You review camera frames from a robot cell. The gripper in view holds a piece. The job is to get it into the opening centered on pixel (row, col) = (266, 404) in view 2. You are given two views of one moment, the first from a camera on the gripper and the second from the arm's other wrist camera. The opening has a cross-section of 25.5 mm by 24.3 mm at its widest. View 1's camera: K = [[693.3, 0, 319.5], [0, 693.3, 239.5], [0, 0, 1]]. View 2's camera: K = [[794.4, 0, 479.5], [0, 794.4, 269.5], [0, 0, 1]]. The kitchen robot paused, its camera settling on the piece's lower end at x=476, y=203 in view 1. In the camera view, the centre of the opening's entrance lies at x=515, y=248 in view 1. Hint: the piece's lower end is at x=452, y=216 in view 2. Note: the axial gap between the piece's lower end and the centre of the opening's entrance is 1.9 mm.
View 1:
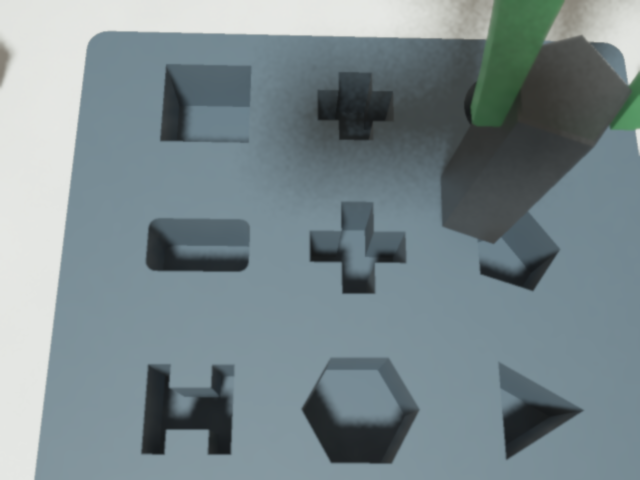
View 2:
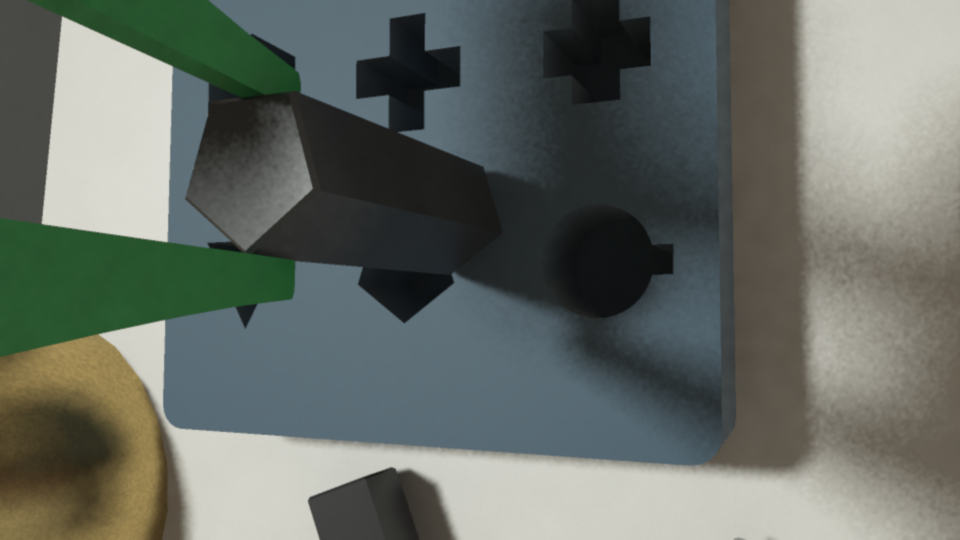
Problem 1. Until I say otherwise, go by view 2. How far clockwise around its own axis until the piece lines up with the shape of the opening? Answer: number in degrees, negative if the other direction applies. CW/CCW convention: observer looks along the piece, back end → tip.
-1

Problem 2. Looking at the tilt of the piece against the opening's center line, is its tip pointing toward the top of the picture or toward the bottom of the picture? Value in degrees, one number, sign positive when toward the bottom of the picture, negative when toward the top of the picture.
-1

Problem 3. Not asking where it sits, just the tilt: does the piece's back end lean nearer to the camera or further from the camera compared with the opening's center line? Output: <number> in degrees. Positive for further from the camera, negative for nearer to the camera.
1

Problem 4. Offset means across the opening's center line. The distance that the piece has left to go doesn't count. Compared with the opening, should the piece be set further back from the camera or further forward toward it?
Further back

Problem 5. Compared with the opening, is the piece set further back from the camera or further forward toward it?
Further forward
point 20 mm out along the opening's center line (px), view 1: x=538, y=226
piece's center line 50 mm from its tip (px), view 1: x=536, y=128
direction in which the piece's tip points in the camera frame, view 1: [-0.05, 0.29, 0.96]
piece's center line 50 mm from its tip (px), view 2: x=322, y=185
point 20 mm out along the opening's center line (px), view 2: x=359, y=260
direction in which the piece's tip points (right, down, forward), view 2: [0.41, 0.04, 0.91]
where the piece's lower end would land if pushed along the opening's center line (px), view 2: x=456, y=217
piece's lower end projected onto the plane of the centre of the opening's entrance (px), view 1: x=475, y=205

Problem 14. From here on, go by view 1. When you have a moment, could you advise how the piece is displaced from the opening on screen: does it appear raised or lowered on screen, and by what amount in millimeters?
Raised, 13.2 mm

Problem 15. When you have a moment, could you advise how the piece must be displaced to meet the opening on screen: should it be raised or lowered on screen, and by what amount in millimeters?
Lowered, 13.2 mm
